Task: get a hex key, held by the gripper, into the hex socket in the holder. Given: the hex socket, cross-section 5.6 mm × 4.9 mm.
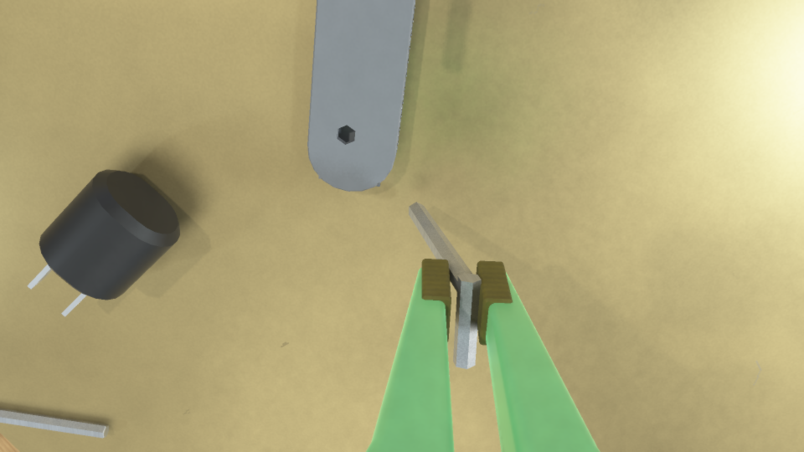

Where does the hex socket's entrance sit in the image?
(346, 134)
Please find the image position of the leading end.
(416, 209)
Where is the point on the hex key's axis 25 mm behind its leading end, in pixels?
(437, 242)
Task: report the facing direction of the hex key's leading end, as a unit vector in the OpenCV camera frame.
[-0.19, -0.35, 0.92]
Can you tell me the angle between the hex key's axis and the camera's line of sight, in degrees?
23 degrees
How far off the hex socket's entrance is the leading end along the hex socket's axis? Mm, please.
2.4 mm
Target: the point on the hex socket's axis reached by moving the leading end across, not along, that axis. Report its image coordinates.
(344, 137)
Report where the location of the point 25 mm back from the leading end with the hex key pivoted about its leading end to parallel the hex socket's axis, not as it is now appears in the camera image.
(412, 246)
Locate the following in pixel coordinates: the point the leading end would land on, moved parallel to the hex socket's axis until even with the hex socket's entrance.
(416, 206)
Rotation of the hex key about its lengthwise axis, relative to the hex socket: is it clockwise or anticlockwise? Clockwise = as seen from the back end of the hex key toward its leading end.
anticlockwise
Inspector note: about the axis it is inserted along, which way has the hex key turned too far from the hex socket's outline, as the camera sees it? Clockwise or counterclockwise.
counterclockwise
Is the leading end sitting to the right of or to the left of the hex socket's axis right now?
right
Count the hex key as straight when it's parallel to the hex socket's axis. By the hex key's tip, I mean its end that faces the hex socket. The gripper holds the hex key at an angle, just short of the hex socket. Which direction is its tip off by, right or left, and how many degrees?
Left, 13 degrees
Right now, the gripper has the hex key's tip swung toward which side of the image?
Left
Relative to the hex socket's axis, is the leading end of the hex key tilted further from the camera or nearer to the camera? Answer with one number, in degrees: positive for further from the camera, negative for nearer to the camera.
+6
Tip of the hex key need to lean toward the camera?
Yes
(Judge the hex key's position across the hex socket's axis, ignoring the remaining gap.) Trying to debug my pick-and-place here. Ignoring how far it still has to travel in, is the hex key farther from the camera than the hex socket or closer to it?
Farther
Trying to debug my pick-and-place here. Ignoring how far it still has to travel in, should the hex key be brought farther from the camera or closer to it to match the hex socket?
Closer
